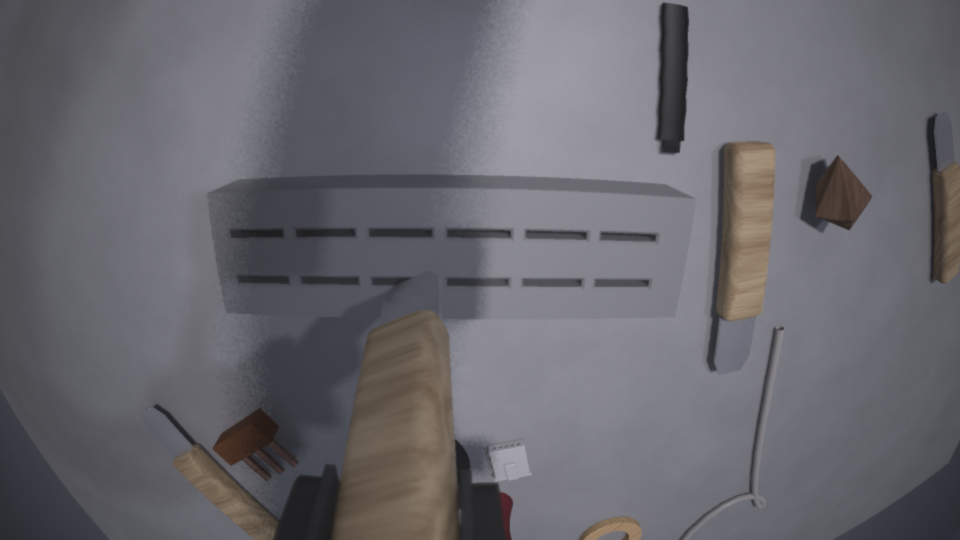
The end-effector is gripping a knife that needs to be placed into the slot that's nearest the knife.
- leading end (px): (413, 279)
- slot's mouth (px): (401, 282)
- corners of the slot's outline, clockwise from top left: (371, 278), (432, 279), (432, 286), (371, 286)
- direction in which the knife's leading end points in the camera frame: [-0.09, -0.46, 0.88]
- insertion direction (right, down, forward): [-0.05, -0.36, 0.93]
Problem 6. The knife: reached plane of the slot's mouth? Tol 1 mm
yes
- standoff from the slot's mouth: 0.2 mm
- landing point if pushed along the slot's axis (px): (413, 278)
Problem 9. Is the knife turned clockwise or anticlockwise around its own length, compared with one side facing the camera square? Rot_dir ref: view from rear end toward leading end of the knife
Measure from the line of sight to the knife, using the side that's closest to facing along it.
anticlockwise
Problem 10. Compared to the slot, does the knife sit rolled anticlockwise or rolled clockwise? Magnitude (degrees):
anticlockwise, 25°
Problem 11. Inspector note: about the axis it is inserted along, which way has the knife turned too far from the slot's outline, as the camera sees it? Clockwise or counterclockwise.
counterclockwise
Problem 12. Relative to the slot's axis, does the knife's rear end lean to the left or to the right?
right
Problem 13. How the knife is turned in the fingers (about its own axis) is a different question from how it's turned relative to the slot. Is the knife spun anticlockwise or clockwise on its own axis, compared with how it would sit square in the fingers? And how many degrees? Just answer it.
anticlockwise, 25°
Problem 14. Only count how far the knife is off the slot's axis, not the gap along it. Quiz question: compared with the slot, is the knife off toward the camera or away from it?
Toward it
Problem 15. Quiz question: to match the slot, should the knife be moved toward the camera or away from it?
Away from it
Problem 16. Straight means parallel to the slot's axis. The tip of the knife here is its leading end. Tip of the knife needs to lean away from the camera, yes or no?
Yes
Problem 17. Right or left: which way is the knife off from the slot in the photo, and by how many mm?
Right, 3.4 mm
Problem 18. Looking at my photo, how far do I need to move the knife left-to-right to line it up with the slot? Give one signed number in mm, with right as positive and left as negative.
-3.4 mm
